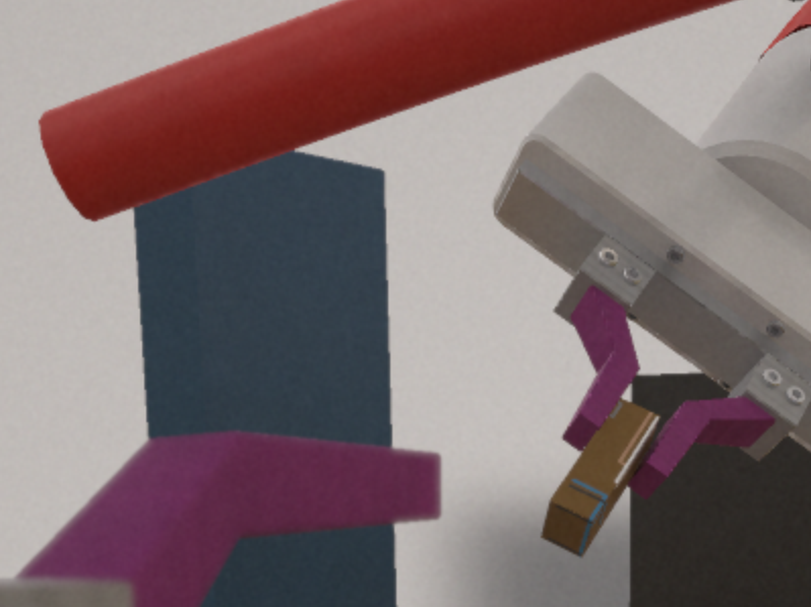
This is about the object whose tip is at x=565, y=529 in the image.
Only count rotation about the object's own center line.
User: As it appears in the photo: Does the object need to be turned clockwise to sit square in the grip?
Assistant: Yes
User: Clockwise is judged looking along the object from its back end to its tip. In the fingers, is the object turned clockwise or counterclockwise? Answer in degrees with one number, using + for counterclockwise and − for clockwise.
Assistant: -16
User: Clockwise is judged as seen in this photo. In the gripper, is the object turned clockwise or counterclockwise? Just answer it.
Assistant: Counterclockwise
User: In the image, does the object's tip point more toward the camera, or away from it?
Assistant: Toward
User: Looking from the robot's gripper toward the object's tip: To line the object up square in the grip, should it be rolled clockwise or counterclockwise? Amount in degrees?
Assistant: Counterclockwise, 16°
